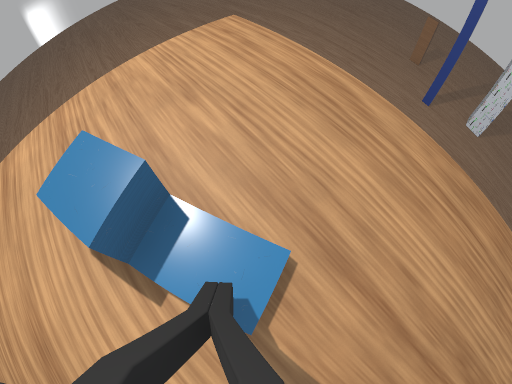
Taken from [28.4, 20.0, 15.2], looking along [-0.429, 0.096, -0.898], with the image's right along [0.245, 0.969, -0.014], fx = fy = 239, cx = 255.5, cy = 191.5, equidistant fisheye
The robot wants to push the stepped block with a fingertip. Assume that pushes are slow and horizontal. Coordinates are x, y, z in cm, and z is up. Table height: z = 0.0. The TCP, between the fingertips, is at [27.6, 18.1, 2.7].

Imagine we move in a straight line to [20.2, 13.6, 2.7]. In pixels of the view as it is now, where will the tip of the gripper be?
[132, 188]

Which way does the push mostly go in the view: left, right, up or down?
up

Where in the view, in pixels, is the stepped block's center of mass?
[126, 213]

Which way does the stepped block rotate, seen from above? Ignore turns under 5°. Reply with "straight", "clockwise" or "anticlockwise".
anticlockwise
